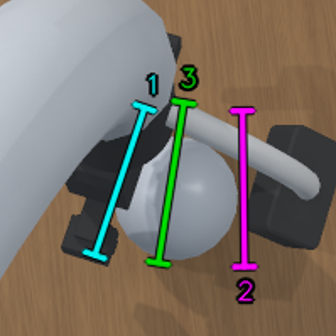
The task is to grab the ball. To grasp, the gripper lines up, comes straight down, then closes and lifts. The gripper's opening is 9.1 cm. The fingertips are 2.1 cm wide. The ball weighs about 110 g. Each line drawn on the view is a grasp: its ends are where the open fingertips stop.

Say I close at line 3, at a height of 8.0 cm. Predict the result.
The fingers miss it, and close on air.
